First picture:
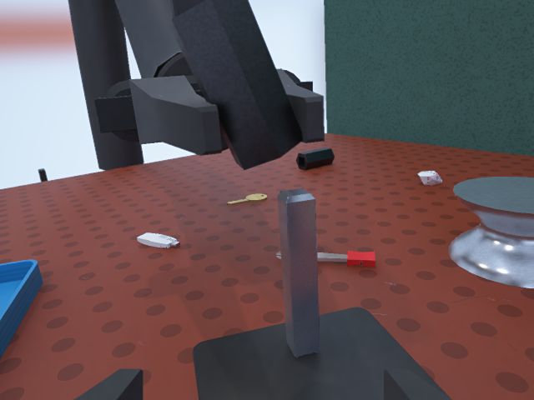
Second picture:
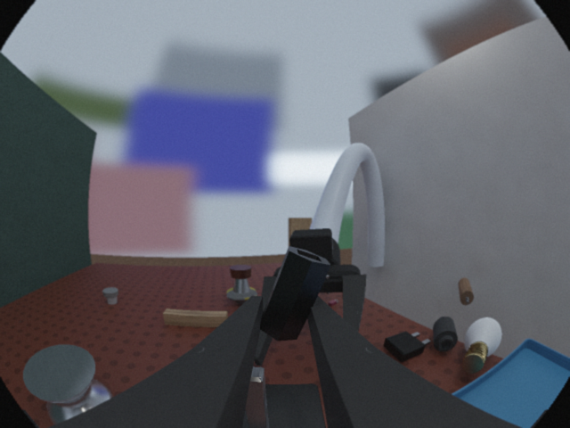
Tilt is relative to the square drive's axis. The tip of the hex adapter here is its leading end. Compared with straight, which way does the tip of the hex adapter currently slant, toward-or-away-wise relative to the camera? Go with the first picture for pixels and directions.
Away from the camera
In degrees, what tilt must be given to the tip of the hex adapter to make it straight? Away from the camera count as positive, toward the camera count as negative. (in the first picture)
-5°
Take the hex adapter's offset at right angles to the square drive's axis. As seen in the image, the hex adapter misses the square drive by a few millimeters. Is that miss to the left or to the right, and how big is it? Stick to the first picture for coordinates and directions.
To the left, 8.9 mm
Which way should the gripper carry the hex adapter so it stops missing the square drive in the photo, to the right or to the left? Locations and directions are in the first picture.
It should carry it to the right.
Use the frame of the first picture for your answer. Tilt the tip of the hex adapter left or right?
Left
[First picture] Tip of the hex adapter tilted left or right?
Right
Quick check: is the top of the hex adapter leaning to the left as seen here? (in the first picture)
Yes.
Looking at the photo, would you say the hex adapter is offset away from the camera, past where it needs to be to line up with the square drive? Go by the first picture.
No
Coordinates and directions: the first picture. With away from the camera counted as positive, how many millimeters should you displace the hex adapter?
20.9 mm
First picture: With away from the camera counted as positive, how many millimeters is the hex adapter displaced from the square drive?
-20.9 mm
